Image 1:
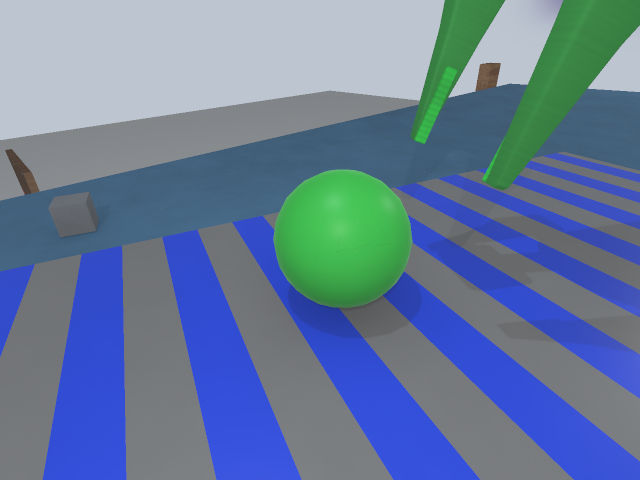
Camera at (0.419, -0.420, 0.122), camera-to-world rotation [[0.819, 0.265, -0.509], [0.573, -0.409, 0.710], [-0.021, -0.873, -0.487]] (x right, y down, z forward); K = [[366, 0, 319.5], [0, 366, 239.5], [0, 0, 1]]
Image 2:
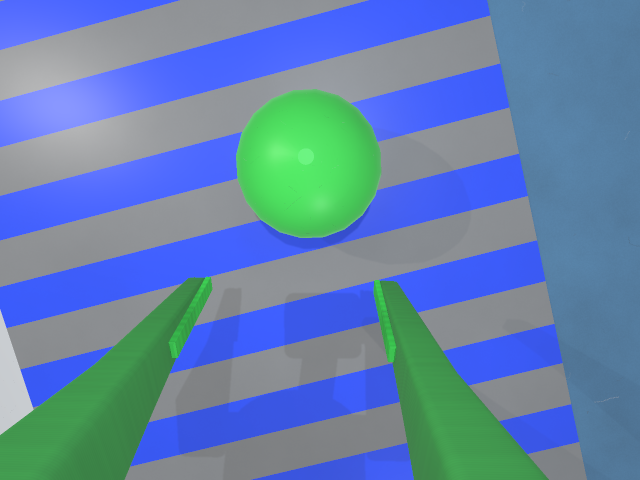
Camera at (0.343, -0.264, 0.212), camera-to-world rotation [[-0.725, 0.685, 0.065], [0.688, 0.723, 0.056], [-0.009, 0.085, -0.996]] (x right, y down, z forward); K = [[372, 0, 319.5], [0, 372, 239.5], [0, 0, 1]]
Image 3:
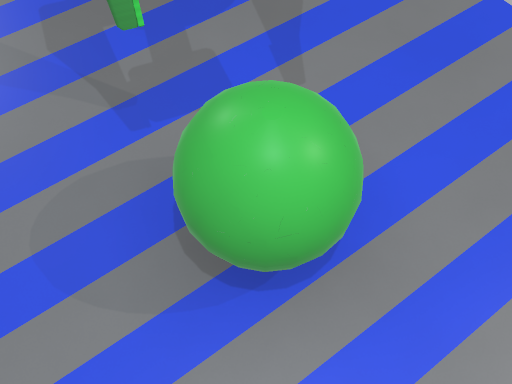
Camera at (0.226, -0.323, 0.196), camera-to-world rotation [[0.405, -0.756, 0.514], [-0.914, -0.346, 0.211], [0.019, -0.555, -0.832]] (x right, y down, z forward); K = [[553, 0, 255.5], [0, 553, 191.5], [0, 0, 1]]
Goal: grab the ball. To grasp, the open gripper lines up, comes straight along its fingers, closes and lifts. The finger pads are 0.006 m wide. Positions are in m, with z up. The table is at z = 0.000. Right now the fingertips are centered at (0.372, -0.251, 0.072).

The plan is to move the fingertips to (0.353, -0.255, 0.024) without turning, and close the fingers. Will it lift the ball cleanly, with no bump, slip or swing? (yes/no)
no
